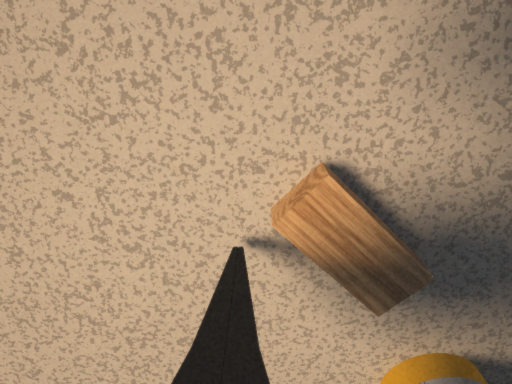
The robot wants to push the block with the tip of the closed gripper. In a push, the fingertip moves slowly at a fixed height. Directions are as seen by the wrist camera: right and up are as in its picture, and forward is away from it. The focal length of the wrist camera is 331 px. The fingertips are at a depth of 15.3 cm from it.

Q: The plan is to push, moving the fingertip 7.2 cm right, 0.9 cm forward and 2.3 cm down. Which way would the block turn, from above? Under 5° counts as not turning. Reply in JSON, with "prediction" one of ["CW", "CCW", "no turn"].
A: {"prediction": "CCW"}
